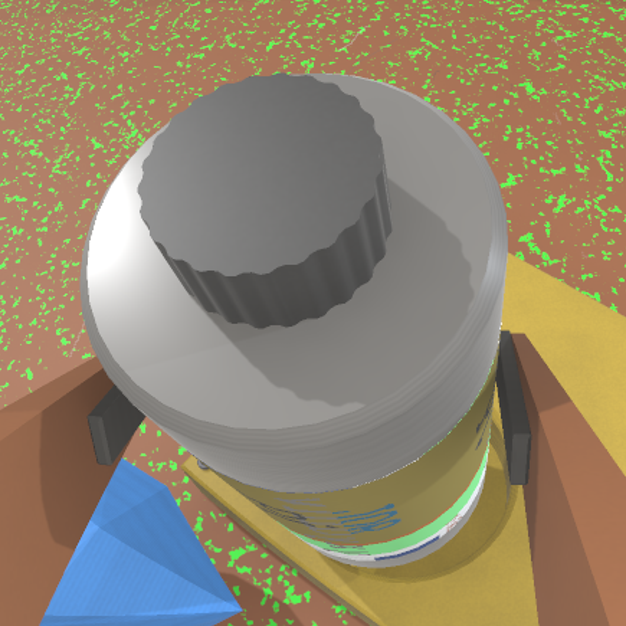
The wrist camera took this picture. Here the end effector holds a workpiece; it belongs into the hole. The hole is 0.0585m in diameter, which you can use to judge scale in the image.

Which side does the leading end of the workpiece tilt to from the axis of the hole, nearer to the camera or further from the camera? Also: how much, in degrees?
further, 5.9°
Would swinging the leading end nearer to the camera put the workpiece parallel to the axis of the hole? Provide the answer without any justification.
yes
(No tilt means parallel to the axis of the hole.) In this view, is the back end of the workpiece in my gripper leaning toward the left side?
Yes
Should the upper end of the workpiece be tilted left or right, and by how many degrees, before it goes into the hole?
Right, 3.1 degrees
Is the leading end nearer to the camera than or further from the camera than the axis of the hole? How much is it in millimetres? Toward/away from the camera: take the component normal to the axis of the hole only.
nearer, 0.5 mm
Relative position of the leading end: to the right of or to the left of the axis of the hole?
left
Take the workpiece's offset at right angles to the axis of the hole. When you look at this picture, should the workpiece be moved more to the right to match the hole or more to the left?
right
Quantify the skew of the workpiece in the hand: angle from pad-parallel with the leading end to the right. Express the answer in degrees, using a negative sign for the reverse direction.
1.9
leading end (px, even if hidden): (377, 462)
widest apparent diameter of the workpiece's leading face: 199 px
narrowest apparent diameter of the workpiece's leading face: 189 px
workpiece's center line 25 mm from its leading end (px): (364, 433)
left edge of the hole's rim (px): (294, 485)
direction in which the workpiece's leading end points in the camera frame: [0.02, 0.53, 0.85]
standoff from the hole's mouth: 9.8 mm
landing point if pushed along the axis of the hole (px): (380, 475)
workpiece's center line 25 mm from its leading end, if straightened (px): (369, 422)
